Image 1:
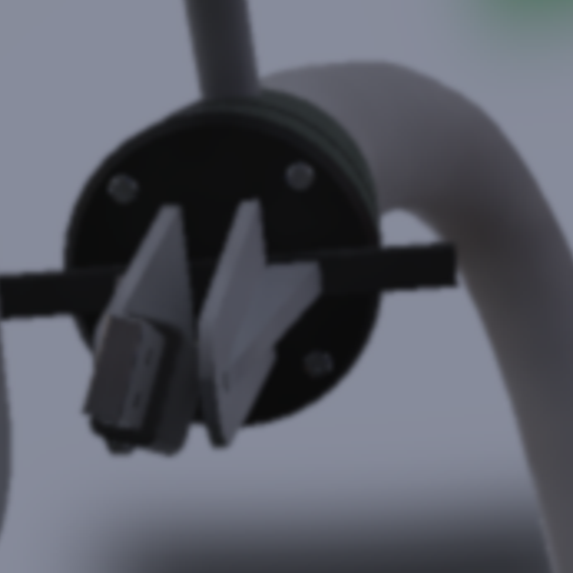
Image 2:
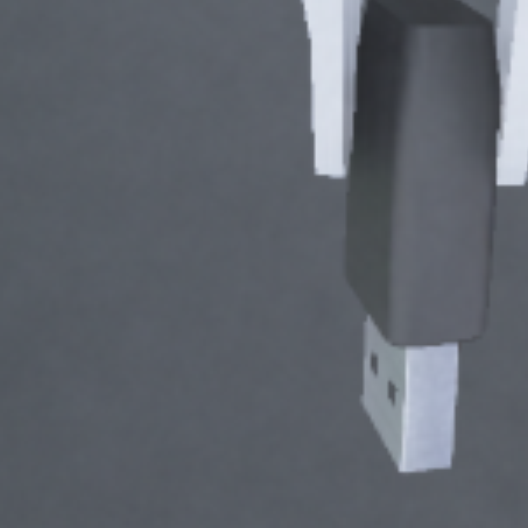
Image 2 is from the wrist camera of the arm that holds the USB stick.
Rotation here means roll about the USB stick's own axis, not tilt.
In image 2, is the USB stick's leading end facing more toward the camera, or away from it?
away

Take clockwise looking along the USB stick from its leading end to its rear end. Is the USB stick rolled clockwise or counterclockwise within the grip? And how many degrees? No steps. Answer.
clockwise, 19°
